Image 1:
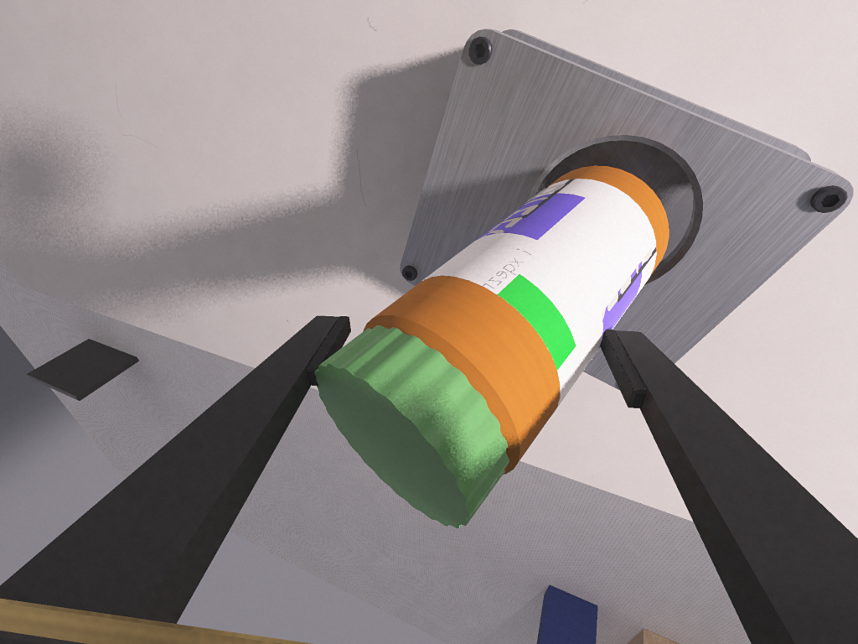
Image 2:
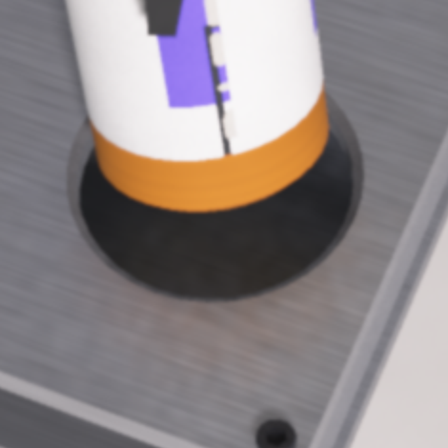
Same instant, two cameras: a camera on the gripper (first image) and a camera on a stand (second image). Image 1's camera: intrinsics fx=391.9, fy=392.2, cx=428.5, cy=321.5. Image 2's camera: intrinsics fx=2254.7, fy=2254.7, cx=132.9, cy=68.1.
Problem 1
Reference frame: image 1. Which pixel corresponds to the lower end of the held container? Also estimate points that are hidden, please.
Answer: (598, 229)

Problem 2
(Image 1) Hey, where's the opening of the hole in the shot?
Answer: (605, 223)

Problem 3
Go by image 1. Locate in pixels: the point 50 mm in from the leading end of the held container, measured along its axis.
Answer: (516, 312)

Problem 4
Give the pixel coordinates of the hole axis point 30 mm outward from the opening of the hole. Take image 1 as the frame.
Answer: (600, 262)

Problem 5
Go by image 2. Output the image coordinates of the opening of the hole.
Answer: (214, 172)

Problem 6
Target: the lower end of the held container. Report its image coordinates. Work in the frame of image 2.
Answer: (213, 144)

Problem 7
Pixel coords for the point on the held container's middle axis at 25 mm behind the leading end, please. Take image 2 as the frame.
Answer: (194, 29)

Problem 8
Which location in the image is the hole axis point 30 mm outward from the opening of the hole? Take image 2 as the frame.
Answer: (207, 75)

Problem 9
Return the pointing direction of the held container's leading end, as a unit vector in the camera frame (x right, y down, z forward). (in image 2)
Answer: [0.15, 0.81, 0.57]

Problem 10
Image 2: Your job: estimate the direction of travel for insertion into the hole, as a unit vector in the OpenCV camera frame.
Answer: [0.07, 0.58, 0.81]

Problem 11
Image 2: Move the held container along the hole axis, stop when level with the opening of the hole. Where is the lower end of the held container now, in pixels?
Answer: (214, 163)

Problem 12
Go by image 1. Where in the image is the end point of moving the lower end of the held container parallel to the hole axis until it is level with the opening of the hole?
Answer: (599, 222)

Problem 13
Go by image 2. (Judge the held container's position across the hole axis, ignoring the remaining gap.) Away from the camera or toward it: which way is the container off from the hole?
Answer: away

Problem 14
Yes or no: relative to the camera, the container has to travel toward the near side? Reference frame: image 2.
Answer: Yes

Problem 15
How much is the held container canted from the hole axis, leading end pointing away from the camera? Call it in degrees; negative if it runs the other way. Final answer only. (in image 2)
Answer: -19

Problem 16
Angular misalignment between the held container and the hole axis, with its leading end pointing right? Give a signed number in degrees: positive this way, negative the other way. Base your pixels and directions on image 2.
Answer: 4

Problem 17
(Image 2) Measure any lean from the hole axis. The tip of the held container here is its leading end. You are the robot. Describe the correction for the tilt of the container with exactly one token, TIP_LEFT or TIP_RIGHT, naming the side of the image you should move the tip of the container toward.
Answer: TIP_LEFT
